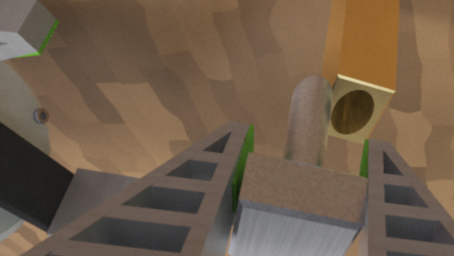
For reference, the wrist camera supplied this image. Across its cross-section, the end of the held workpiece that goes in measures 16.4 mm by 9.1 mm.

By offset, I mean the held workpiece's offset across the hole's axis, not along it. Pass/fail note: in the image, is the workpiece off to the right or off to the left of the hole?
Off to the left

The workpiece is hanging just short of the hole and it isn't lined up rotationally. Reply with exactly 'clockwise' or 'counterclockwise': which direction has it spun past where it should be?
counterclockwise

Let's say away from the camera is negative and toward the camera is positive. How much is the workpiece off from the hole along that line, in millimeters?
+3 mm

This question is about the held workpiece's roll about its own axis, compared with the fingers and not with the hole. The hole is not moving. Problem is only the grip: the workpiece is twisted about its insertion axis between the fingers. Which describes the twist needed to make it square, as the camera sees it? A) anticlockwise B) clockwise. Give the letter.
A

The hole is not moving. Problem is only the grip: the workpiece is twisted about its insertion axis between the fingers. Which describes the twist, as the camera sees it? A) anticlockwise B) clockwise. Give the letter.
B

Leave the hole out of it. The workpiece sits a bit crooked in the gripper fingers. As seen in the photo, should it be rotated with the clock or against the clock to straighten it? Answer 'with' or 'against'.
against
